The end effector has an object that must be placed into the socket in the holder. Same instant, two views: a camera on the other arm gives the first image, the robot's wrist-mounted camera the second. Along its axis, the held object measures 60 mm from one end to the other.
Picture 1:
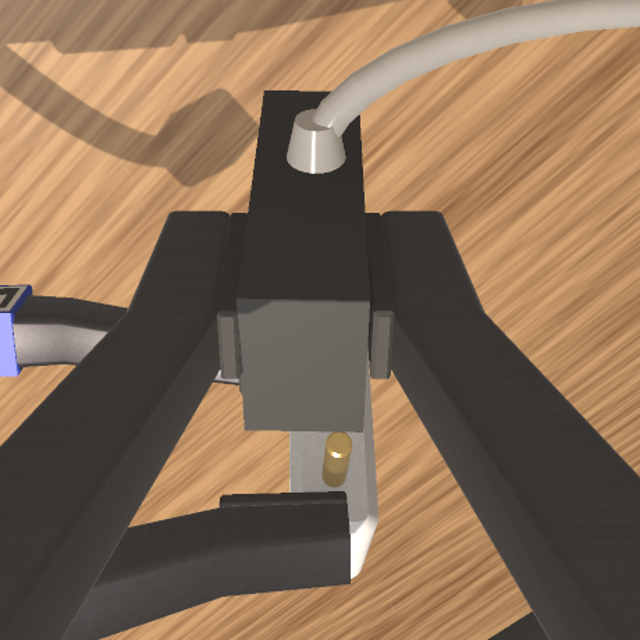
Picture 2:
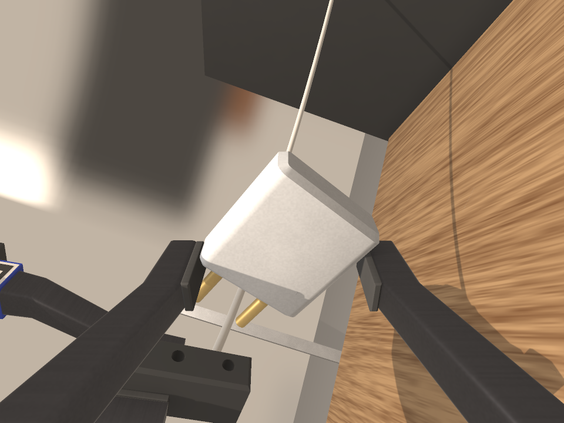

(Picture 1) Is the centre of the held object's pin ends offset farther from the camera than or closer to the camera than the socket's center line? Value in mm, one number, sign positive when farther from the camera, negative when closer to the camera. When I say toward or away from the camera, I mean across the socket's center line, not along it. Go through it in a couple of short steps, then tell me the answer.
Picture 1: tip at [336, 386], socket at [315, 284]
Picture 2: tip at [217, 310], socket at [203, 360]
Let g be the gap along the axis, d the offset away from picture 1's camera, and s the offset to the right in picture 1
s ≈ 3.7 mm
In picture 1 it looks 17.0 mm out along the axis: 0.74 g - 0.67 d + 0.01 s = 17.0
In picture 2 it looks -1.0 mm across the axis (right is positive): 0.99 d - 0.14 s = -1.0
Solving: g = 22.5 mm, d = -0.5 mm
Answer: -0.5
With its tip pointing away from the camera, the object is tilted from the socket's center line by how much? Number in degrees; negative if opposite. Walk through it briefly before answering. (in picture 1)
Tip at [336, 386]
50 mm back along its center line: [325, 473]
If it were straight, that would be at [332, 558]
The difference has a component of 75.7 px farther from the camera
At about 4.34 px/mm, that's 75.7 / 4.34 = 17.4 mm
Its rear end leans asin(17.4 / 50) = 20° that way, so its tip points closer to the camera
Answer: -20
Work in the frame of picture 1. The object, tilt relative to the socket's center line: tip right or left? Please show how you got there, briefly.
Tip at [336, 386]
50 mm back along its center line: [325, 473]
If it were straight, that would be at [332, 558]
The difference has a component of 7.9 px left
At about 4.83 px/mm, that's 7.9 / 4.83 = 1.6 mm
Its rear end leans asin(1.6 / 50) = 2° that way, so its tip points right
Answer: right
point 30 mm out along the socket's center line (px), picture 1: [314, 414]
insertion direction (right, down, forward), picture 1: [0.00, -0.84, -0.54]
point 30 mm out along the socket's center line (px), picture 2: [223, 303]
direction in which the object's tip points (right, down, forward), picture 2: [-0.63, 0.67, 0.39]
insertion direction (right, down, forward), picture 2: [-0.32, 0.83, 0.46]
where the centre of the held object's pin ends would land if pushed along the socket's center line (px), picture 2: [204, 352]
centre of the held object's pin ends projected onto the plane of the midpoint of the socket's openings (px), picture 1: [339, 286]
